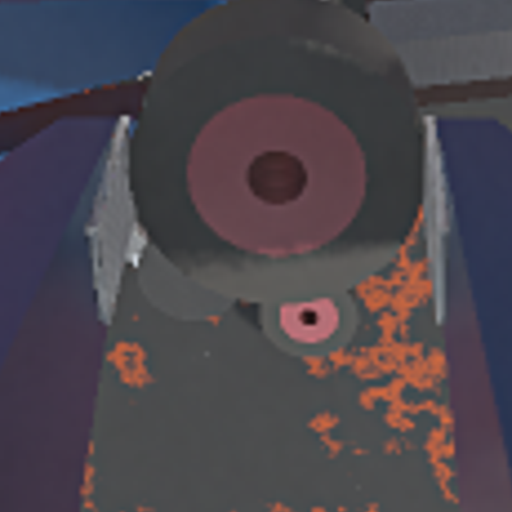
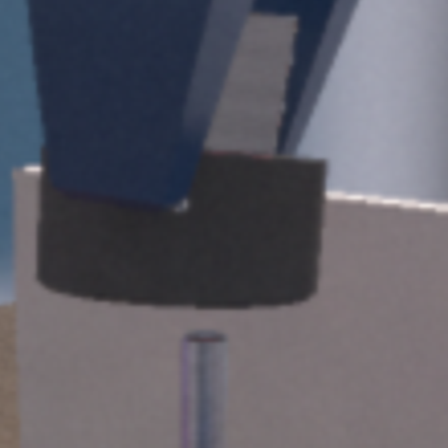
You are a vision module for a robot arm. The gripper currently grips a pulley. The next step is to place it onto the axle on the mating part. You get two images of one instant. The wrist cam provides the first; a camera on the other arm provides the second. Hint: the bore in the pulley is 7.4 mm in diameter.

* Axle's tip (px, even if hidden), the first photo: (294, 125)
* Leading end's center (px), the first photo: (280, 118)
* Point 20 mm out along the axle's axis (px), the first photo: (288, 186)
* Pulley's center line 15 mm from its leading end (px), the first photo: (277, 167)
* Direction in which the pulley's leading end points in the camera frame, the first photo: [-0.11, -0.33, 0.94]
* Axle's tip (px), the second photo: (205, 333)
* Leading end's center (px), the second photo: (176, 287)
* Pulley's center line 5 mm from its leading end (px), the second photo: (178, 248)
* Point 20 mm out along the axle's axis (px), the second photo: (209, 181)
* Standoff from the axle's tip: 6.2 mm
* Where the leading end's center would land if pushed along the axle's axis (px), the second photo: (175, 333)
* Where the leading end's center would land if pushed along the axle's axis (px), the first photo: (283, 102)
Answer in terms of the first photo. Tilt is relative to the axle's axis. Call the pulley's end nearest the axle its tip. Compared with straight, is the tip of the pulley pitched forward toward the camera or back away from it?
The tip is pitched forward toward the camera.
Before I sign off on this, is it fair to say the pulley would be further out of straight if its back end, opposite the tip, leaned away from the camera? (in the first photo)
Yes
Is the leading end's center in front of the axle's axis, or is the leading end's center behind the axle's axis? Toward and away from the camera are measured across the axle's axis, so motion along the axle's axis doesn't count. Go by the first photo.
In front
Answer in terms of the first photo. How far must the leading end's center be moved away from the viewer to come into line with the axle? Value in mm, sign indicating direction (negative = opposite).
3.3
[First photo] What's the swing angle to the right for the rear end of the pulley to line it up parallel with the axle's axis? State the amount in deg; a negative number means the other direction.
-2
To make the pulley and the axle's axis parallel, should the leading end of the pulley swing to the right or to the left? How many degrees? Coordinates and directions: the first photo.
Right, 2°
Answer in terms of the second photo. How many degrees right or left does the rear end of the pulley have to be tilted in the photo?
2° left.
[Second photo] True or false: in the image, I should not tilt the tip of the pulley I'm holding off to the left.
True
